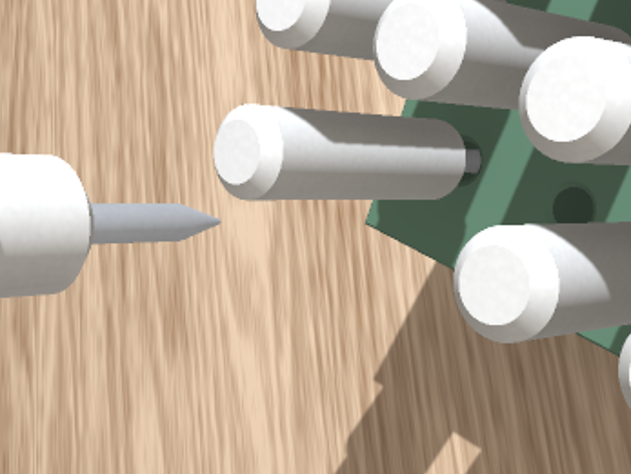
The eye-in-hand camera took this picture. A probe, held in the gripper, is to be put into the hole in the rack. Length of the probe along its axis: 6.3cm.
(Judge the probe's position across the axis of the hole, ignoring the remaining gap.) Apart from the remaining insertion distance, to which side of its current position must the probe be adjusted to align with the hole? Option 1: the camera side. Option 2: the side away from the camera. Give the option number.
2

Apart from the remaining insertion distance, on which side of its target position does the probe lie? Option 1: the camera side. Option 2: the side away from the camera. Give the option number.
1

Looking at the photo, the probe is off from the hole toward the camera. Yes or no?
Yes

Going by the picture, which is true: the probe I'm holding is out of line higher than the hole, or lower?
lower
